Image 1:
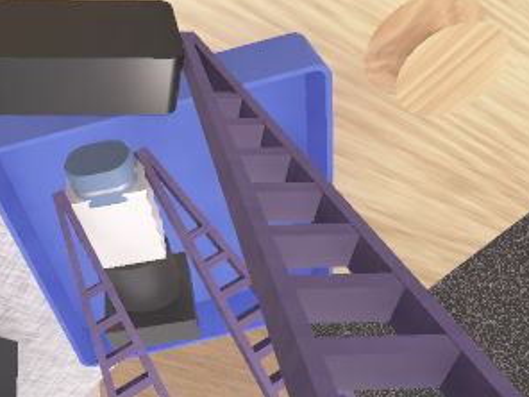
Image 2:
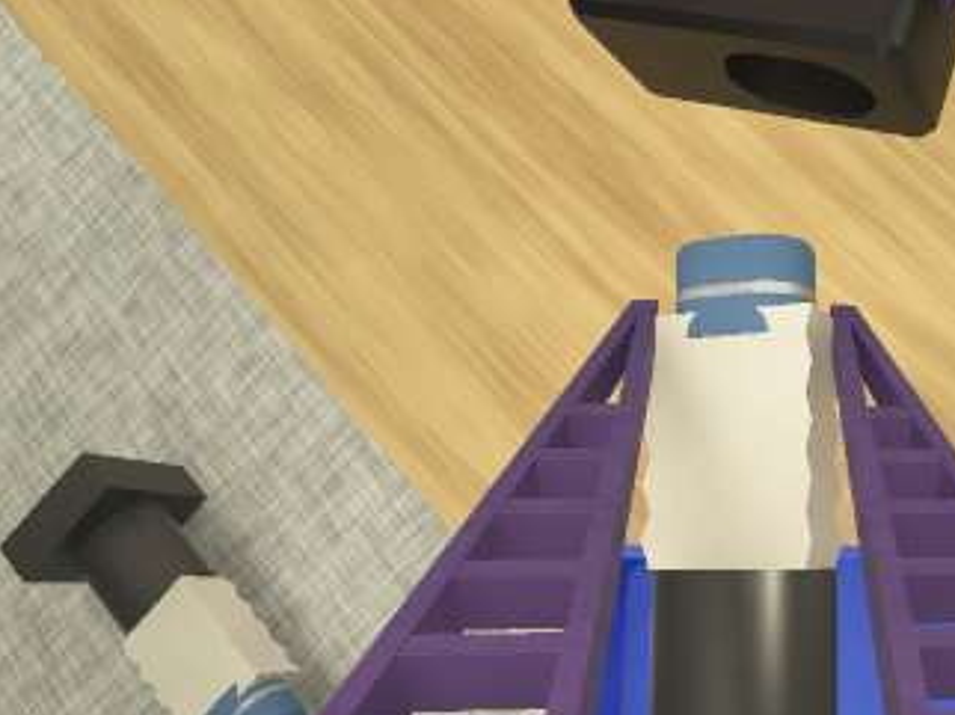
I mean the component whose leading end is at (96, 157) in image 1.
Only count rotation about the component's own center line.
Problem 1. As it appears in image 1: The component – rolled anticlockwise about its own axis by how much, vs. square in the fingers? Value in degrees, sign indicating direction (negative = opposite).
-23
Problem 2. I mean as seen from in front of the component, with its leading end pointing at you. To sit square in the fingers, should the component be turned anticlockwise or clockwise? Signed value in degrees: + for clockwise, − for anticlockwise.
-23
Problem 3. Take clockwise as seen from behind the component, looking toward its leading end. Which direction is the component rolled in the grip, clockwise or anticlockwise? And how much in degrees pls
23° anticlockwise
